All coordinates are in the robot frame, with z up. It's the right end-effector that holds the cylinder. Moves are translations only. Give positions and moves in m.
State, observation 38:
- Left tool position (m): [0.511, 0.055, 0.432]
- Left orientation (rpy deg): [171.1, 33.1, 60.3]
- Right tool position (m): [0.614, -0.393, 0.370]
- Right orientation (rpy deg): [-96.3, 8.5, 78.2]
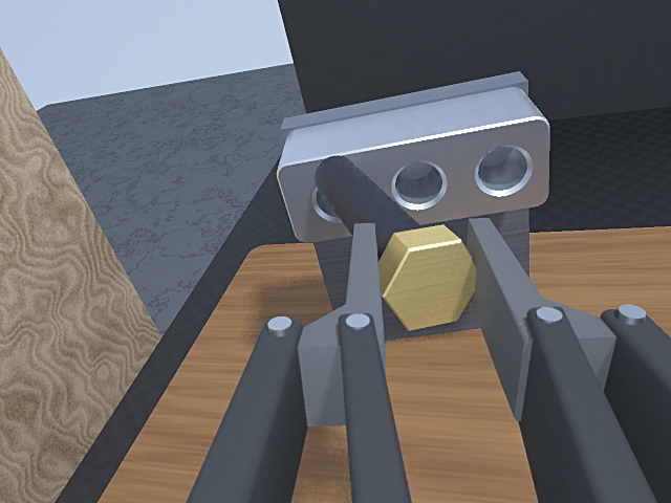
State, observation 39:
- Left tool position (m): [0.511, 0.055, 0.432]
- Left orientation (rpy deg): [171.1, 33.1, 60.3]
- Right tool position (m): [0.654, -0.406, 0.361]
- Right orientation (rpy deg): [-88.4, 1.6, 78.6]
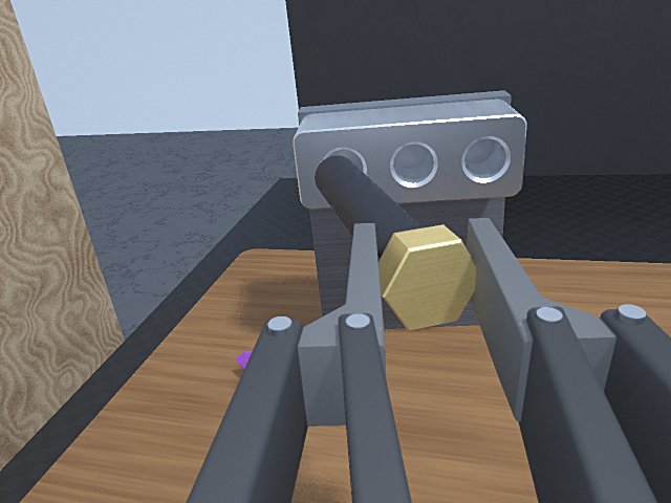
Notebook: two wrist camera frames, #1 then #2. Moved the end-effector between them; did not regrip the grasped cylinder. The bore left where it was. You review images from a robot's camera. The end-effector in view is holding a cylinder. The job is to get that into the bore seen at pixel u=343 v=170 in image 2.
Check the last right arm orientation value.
[-88.4, 1.6, 78.6]

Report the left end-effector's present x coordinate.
0.511 m
